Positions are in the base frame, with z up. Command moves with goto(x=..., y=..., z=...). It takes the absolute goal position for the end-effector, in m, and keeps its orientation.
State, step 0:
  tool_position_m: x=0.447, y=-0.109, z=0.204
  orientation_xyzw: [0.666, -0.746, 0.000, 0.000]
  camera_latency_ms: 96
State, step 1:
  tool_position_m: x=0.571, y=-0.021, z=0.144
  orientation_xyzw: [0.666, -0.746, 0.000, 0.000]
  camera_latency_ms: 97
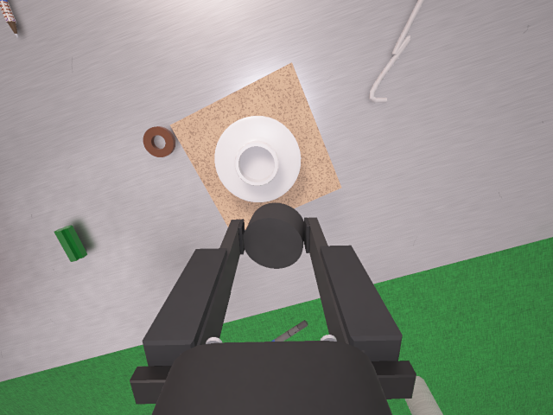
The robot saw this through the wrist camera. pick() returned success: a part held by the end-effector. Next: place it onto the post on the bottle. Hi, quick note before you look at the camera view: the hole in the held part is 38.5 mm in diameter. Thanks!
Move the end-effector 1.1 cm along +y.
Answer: goto(x=0.571, y=-0.010, z=0.144)
